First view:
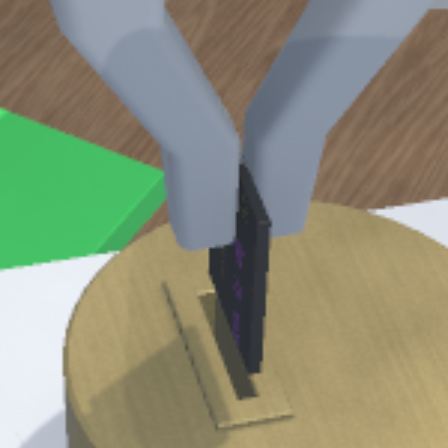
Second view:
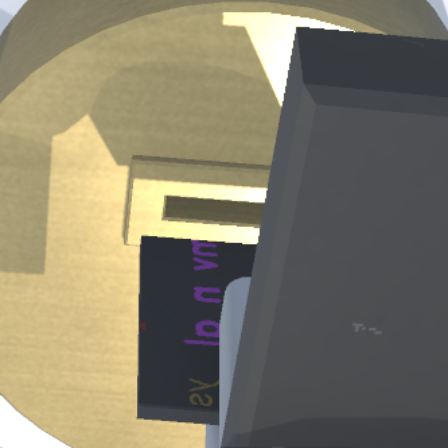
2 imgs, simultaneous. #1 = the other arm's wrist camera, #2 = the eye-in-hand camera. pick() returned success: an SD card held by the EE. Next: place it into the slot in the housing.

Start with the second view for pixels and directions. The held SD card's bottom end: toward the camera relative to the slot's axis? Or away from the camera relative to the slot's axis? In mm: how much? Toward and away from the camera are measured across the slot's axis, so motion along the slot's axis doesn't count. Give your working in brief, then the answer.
The second view: leading end at (237, 249), slot at (262, 215)
The first view: leading end at (234, 322), slot at (226, 343)
Let g be the gap along the axis, d the offset away from the second view's camera, and s the offset to the right in the second view
s ≈ -3.6 mm
In the second view it looks 3.7 mm out along the axis: 0.54 g + 0.84 d + 0.02 s = 3.7
In the first view it looks 1.0 mm across the axis (right is positive): 0.85 d - 0.52 s = 1.0
Solving: g = 8.6 mm, d = -1.0 mm
=> toward, 1.0 mm
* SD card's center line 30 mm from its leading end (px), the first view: (241, 179)
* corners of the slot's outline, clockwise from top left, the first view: (197, 293), (216, 290), (257, 395), (238, 398)
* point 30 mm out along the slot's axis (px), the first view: (233, 206)
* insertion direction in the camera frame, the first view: [-0.06, 0.65, 0.76]
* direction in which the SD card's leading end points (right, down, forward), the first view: [-0.06, 0.65, 0.76]
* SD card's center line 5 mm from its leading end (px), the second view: (239, 272)
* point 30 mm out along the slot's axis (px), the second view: (282, 361)
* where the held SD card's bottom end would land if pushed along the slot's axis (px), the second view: (233, 212)
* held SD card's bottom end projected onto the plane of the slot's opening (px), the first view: (232, 359)
